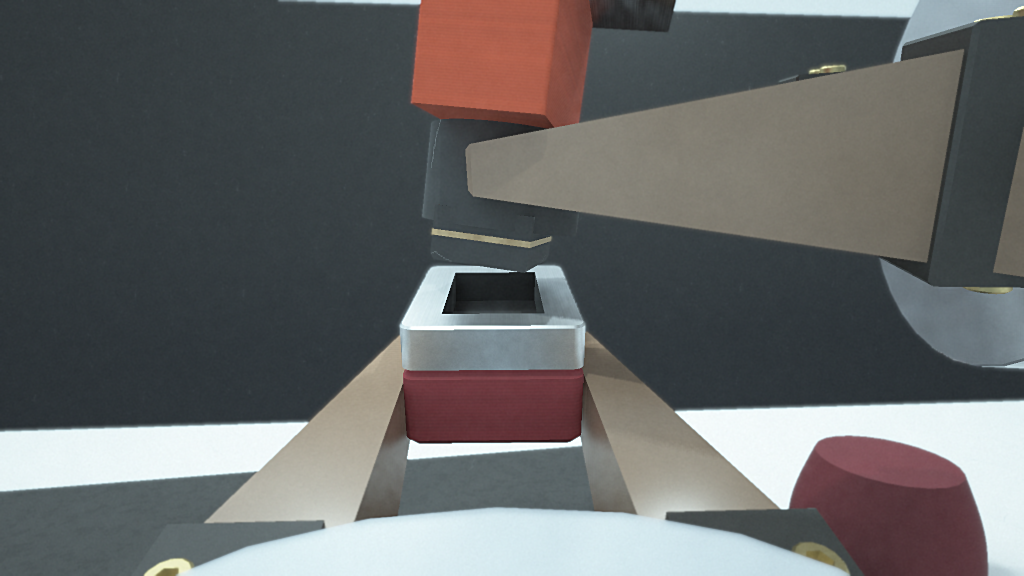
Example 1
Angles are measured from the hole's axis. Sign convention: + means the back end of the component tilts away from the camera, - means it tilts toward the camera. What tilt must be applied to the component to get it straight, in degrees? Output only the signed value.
-7

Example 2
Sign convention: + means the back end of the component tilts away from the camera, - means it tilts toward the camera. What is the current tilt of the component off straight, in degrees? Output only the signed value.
+7

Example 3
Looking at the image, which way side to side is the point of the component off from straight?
Left
